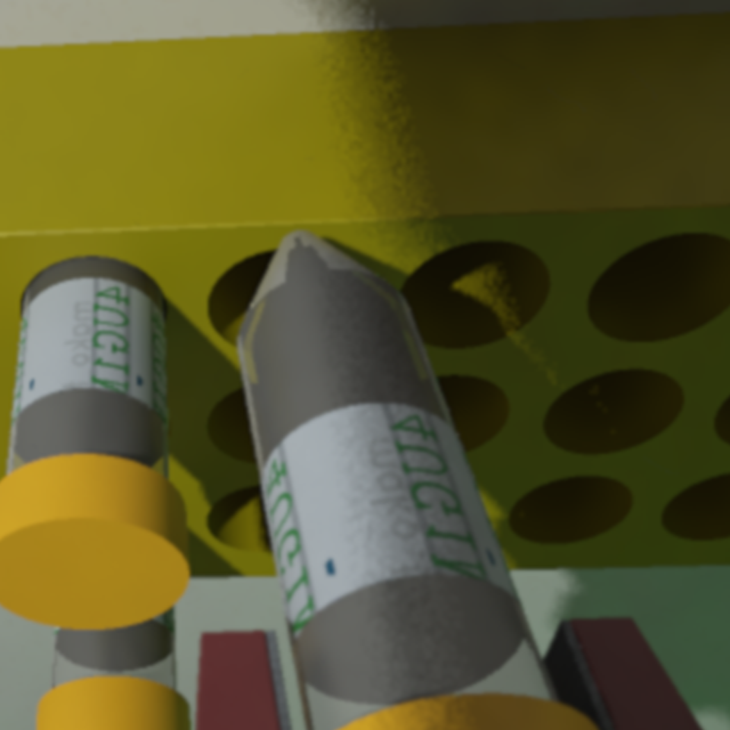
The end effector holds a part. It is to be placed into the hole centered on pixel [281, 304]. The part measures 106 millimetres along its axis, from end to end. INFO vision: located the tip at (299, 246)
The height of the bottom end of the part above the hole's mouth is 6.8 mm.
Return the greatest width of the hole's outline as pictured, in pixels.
150
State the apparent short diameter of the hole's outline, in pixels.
105
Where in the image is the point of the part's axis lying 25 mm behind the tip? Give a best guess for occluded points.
(325, 341)
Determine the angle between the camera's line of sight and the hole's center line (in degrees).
45
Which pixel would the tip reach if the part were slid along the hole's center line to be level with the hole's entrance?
(294, 221)
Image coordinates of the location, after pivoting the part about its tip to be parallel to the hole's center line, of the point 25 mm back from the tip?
(317, 351)
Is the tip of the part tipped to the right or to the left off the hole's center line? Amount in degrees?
3° left
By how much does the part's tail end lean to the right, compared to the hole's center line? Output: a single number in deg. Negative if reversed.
+3
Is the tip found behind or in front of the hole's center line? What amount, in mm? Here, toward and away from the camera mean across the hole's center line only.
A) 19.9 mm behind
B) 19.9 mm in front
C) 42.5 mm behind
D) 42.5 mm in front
B
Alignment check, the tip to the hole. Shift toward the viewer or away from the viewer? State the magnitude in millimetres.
19.9 mm away
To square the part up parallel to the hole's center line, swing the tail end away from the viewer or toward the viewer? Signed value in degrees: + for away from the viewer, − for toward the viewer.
+4
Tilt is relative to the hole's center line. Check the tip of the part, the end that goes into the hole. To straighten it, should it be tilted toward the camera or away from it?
Toward the camera
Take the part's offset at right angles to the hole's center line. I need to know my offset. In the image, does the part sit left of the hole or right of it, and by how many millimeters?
Right of it, 4.8 mm
